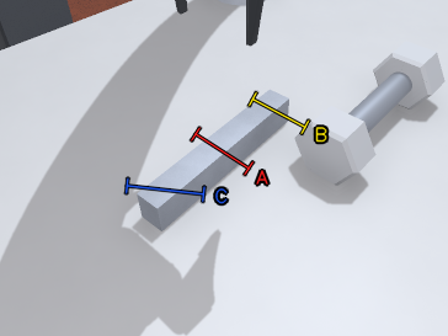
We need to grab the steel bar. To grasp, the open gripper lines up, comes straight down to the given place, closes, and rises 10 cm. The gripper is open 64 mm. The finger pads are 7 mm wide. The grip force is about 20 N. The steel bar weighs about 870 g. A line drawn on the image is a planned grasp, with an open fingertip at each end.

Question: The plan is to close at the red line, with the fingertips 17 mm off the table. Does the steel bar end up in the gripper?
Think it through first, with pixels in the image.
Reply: Open fingertips: (195, 134) and (248, 168)
Way in: clear.
The fingers overlap it by 11 mm from their tips.
Width at the pads: 23 mm
Once gripped, the pads press on it head-on.
Weight: about 870 g
Center of mass: (221, 153), 0 mm horizontally from the middle of where it's gripped
The pads can hold that.
Answer: Yes
